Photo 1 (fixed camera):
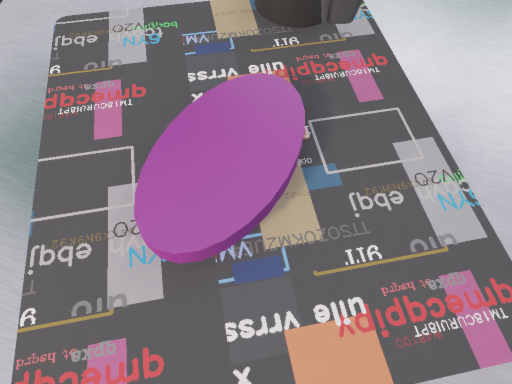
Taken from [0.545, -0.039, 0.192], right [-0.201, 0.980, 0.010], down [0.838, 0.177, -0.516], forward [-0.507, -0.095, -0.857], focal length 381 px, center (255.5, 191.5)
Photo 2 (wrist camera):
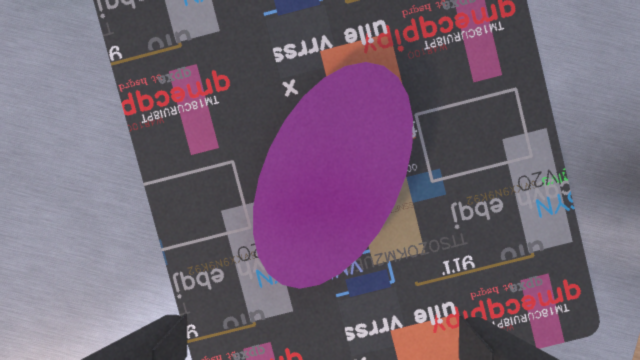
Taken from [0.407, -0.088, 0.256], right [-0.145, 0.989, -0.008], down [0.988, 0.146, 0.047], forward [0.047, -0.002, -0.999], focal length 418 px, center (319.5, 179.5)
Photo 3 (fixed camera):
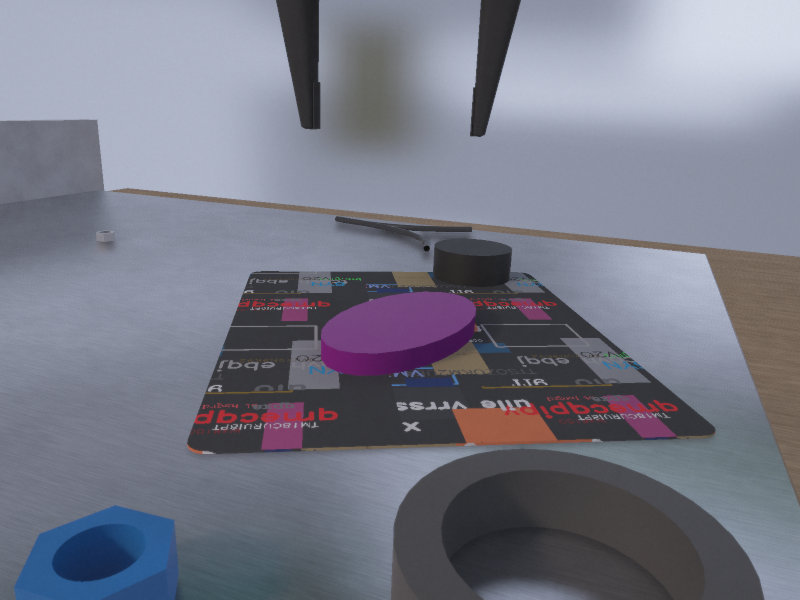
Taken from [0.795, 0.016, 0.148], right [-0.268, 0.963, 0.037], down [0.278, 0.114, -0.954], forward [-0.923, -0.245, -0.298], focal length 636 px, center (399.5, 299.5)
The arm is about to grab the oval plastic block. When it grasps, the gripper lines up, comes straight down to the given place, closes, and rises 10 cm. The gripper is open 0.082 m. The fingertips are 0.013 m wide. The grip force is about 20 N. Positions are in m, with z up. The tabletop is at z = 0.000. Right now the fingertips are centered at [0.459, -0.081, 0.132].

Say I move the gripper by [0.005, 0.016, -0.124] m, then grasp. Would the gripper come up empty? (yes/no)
yes

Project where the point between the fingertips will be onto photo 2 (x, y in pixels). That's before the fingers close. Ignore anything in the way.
[347, 261]

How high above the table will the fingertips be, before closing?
0.008 m
